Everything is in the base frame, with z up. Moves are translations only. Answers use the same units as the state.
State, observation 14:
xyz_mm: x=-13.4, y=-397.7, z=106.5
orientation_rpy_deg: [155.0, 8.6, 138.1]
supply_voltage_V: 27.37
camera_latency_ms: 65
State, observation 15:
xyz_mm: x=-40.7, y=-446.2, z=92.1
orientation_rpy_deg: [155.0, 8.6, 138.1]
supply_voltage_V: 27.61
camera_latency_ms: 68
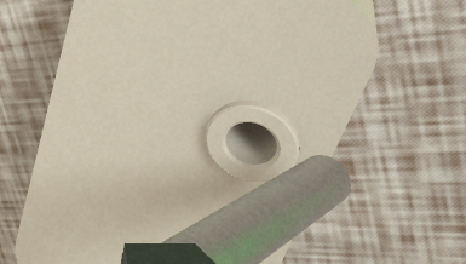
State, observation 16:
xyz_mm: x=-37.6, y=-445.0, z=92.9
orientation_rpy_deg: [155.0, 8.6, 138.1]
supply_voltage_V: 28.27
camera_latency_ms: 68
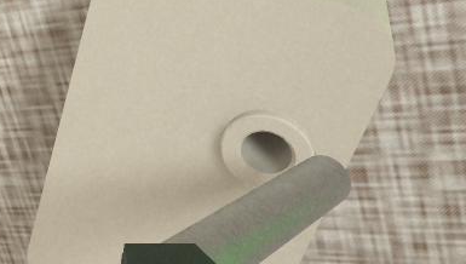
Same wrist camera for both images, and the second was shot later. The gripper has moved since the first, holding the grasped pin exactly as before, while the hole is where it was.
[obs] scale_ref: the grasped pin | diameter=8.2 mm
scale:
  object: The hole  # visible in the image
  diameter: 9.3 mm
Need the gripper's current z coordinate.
92.9
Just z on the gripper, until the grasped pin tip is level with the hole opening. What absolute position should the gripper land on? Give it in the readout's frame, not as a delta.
x=-37.6, y=-445.0, z=80.1
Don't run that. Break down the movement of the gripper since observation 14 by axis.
x=-24.2, y=-47.3, z=-13.6
